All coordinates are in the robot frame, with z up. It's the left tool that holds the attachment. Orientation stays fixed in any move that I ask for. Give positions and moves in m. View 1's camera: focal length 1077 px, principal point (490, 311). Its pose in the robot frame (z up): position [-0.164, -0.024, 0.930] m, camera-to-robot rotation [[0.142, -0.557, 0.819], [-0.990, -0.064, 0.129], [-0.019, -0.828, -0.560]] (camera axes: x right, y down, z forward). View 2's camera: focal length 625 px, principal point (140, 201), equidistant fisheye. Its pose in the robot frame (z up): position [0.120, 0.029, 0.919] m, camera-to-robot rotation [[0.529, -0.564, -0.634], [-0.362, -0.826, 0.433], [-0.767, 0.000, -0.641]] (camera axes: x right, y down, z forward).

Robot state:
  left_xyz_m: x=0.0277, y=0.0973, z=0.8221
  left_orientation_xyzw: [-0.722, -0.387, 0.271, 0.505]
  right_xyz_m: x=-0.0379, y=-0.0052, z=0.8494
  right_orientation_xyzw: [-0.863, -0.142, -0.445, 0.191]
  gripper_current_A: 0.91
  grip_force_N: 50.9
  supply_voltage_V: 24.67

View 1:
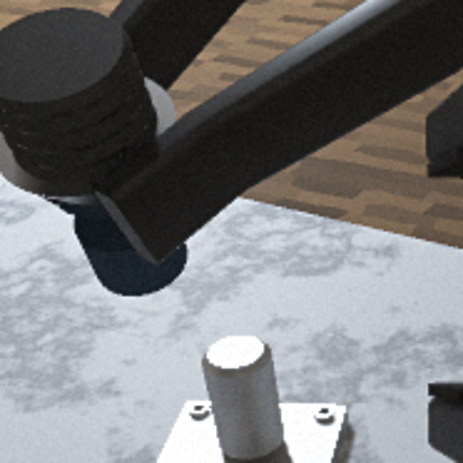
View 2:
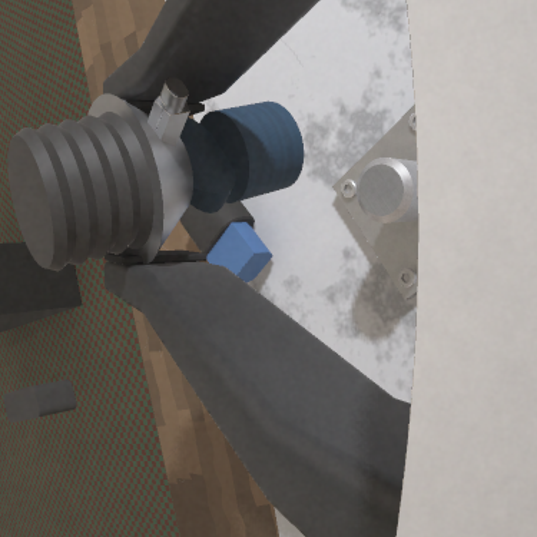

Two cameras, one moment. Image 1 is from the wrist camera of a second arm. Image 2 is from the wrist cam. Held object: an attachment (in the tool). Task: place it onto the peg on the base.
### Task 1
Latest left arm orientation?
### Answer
[-0.722, -0.387, 0.271, 0.505]
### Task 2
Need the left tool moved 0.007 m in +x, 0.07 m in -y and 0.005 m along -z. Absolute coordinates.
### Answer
x=0.0347, y=0.0273, z=0.8171
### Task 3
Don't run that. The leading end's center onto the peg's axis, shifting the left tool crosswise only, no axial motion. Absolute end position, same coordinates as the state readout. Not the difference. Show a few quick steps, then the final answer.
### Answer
Now at x=0.0277, y=0.0973, z=0.8221
Move by x=0.0055, y=-0.0172, z=0.0000
x: 0.0277 + 0.0055 = 0.0332
y: 0.0973 - 0.0172 = 0.0801
z: 0.8221 + 0.0000 = 0.8221
Answer: x=0.0332, y=0.0801, z=0.8221
